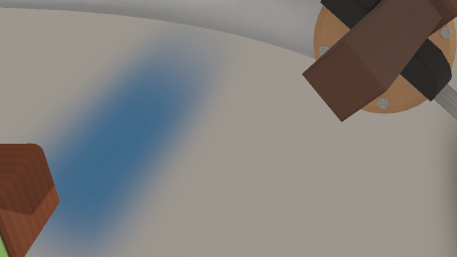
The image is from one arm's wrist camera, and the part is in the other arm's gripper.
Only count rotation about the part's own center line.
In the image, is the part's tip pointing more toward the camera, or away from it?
toward
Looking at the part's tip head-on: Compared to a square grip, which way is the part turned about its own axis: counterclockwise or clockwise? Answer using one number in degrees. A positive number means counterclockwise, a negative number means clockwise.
-11
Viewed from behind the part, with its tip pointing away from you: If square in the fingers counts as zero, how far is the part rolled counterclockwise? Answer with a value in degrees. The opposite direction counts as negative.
11
